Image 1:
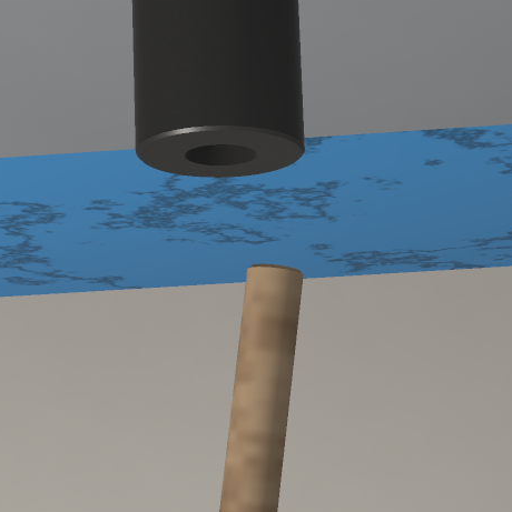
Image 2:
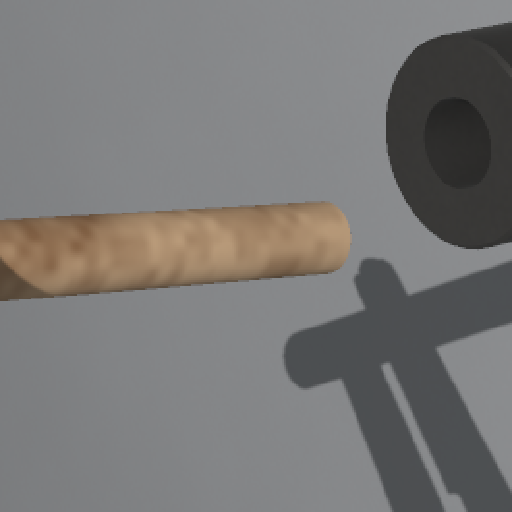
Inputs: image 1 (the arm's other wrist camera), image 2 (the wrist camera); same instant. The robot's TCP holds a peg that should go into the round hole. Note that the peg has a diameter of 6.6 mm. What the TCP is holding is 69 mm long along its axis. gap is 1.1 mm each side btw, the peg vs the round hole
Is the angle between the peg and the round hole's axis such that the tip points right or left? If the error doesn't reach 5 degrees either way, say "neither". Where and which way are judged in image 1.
right
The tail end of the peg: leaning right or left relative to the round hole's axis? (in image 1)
left
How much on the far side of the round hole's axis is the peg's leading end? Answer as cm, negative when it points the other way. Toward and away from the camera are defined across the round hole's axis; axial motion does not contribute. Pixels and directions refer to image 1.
-0.26
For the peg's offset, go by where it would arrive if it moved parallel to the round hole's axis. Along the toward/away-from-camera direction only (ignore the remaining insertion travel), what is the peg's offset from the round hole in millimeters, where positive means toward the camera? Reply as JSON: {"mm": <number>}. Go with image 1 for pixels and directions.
{"mm": 2.6}
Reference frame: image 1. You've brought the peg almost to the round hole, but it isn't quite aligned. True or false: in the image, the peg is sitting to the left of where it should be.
False
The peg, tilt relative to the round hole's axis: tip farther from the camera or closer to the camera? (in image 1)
closer
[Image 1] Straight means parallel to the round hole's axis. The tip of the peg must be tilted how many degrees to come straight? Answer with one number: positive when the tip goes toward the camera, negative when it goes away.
-2°
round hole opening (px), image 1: [221, 155]
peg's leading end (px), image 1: [275, 268]
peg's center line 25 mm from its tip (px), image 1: [251, 481]
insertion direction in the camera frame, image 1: [-0.05, -0.99, 0.13]
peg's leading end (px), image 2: [328, 237]
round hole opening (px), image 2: [457, 143]
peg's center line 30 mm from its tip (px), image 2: [62, 256]
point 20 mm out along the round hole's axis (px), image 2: [288, 180]
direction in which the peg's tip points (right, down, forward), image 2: [0.84, -0.07, 0.54]
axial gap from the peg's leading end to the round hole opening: 1.47 cm
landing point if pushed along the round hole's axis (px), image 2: [448, 208]
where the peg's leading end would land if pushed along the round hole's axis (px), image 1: [271, 147]
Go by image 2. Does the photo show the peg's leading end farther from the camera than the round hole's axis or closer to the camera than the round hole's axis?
farther
